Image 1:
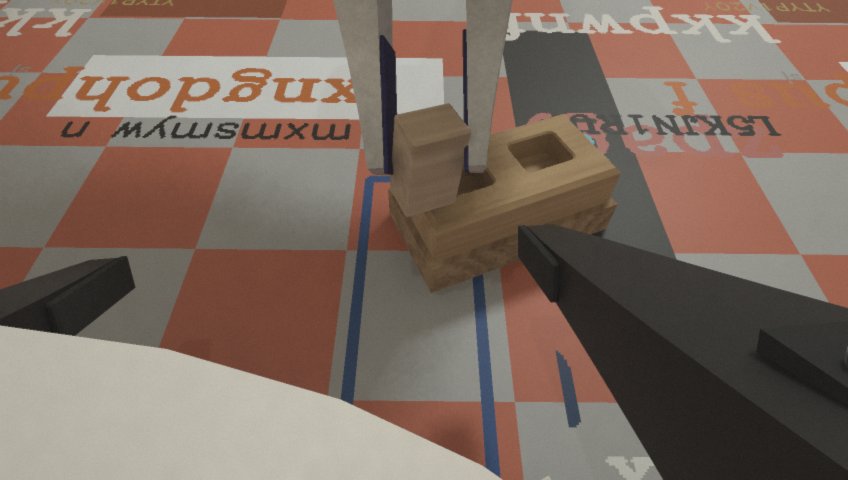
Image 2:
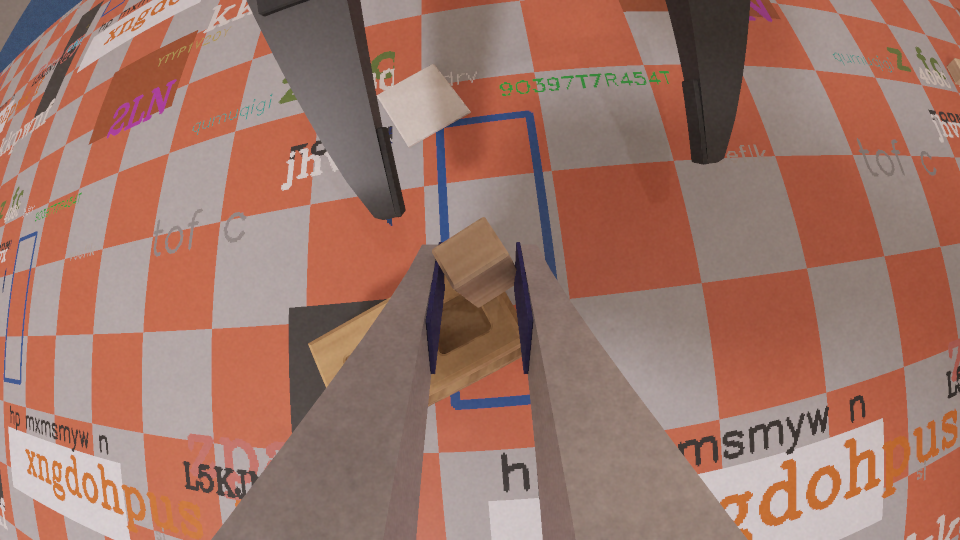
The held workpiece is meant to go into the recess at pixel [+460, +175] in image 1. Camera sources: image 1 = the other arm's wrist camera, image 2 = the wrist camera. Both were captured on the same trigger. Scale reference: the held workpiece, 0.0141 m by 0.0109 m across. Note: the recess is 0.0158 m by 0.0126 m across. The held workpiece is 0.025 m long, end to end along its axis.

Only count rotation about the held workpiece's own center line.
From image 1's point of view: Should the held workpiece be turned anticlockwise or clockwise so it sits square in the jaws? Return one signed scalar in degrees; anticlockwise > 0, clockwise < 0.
-30
